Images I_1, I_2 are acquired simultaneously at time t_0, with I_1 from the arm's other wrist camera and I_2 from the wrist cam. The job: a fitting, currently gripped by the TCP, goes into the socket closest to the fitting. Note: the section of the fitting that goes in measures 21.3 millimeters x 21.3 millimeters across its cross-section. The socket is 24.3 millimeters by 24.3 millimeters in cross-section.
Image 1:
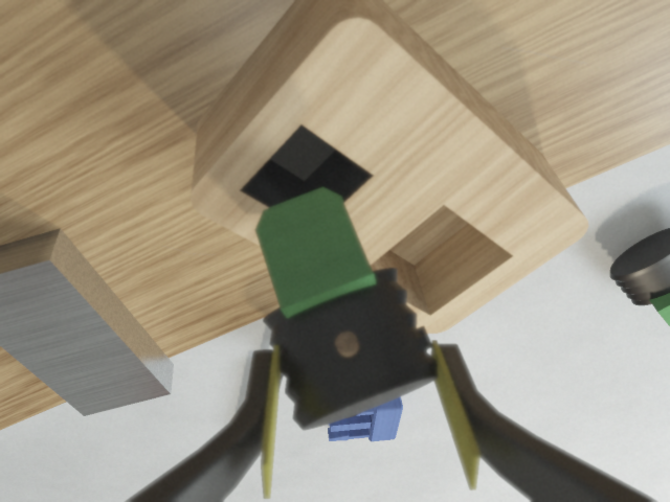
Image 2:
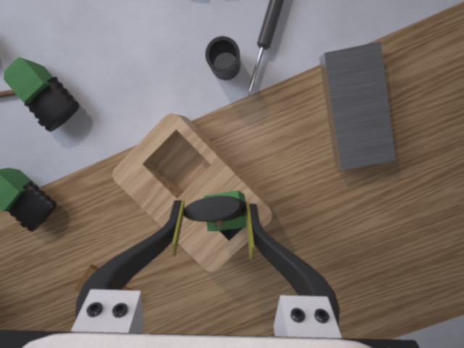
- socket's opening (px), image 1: (307, 183)
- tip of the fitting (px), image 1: (299, 213)
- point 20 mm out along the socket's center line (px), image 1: (315, 236)
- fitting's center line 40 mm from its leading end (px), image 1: (354, 360)
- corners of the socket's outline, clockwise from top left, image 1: (301, 123), (374, 175), (312, 232), (239, 190)
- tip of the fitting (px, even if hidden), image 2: (233, 213)
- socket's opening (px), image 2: (229, 217)
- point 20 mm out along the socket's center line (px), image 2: (227, 226)
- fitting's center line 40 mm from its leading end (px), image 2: (216, 209)
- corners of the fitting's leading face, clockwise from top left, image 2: (220, 203), (242, 200), (245, 222), (223, 225)
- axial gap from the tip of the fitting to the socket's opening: 6 mm
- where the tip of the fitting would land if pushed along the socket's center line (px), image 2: (233, 210)
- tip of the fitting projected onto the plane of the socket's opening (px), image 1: (297, 199)

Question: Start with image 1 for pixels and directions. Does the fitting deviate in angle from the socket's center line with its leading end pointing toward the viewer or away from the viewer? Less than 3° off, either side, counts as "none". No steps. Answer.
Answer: toward

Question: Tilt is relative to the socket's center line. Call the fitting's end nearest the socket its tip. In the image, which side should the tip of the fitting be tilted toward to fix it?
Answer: Right

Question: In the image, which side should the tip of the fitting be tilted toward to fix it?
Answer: Right

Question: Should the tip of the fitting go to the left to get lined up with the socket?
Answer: no

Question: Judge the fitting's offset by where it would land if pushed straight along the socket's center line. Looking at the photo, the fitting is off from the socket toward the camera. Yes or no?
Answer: No

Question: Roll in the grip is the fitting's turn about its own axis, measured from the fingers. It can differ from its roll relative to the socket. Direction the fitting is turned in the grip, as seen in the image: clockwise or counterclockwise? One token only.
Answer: counterclockwise

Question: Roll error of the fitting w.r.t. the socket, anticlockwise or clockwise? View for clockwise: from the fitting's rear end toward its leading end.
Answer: clockwise

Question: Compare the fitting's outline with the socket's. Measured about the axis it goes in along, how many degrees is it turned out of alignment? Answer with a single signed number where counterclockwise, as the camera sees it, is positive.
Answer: -34 degrees

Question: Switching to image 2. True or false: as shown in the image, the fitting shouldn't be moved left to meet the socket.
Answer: False

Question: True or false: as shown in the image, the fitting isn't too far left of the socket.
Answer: True
